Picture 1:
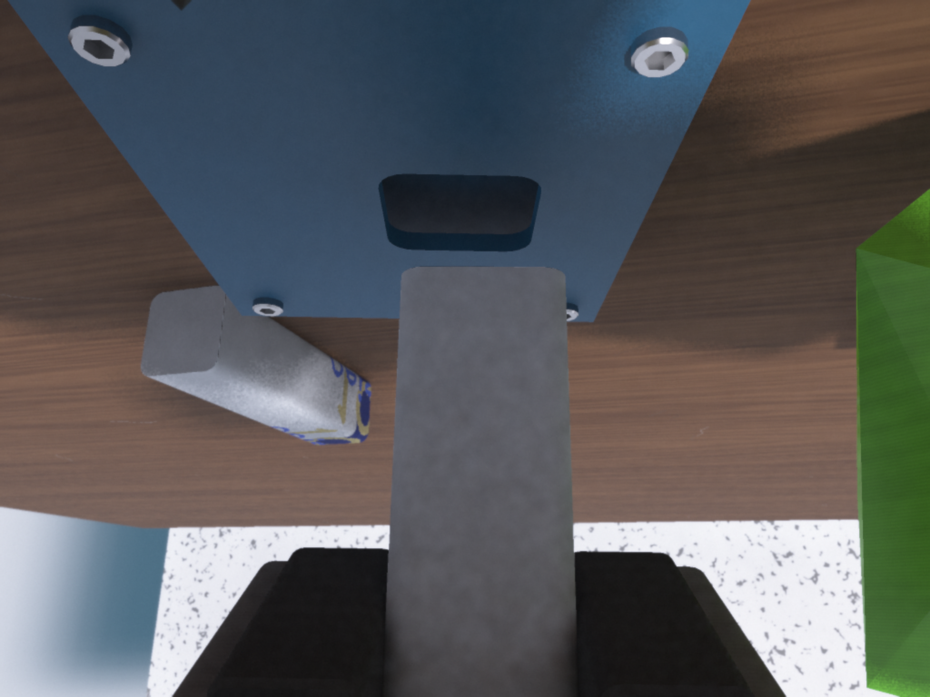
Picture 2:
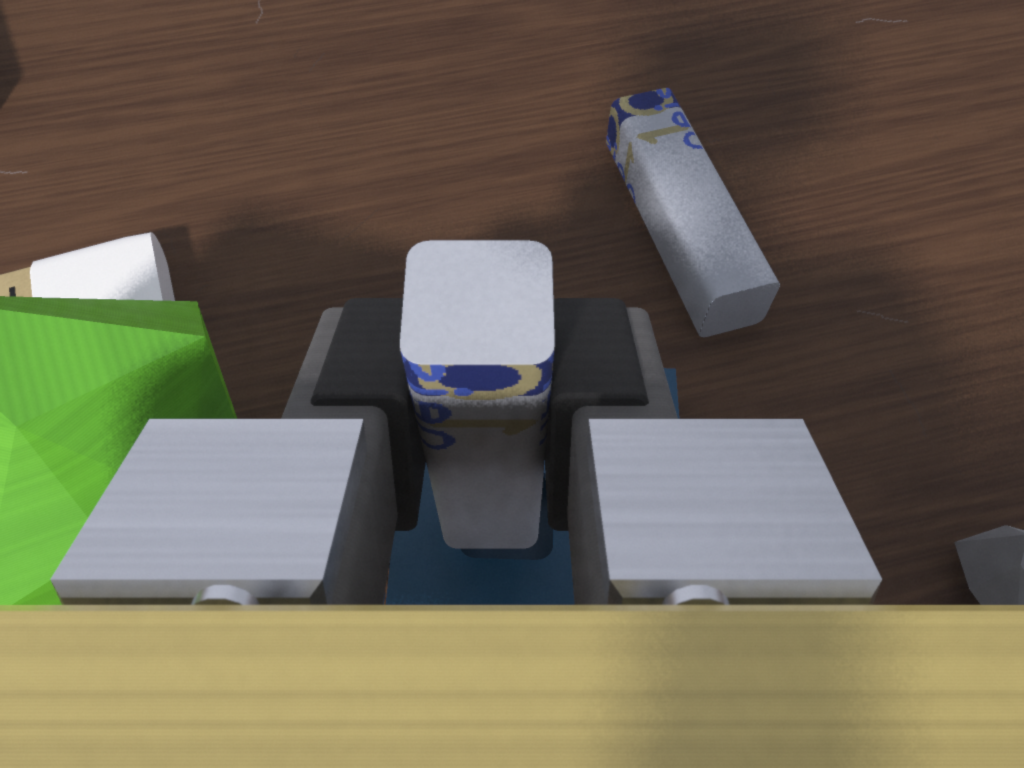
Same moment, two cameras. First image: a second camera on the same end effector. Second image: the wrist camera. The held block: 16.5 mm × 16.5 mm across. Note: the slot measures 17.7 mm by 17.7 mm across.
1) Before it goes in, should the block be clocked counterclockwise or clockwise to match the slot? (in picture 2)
clockwise
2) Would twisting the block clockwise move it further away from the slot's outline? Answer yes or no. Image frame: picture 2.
No
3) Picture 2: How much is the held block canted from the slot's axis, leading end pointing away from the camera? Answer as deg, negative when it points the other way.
0
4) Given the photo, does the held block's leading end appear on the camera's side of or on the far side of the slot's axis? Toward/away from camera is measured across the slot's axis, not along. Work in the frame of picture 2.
camera's side
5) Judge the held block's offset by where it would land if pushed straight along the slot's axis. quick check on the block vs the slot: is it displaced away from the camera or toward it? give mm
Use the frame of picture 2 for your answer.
toward the camera, 2.1 mm
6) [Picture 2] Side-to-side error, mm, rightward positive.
-2.9 mm
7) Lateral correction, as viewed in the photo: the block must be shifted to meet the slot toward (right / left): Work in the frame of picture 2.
Right
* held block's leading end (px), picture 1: (483, 299)
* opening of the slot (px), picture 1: (459, 216)
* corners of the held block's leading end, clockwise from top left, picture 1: (398, 265), (568, 266), (552, 326), (413, 325)
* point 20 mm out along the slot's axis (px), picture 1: (456, 381)
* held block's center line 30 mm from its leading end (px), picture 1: (480, 590)
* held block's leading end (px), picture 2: (491, 503)
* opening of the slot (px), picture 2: (507, 513)
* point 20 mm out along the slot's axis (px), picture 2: (506, 472)
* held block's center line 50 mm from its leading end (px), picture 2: (482, 359)
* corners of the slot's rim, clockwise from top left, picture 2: (463, 469), (553, 471), (553, 560), (457, 557)
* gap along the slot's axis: 11.3 mm
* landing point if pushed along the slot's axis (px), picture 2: (492, 524)
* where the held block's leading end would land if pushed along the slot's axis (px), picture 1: (483, 206)
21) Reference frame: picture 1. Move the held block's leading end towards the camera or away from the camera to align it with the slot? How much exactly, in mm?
away, 2.3 mm
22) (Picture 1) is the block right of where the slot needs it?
yes
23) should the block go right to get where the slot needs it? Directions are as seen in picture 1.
no
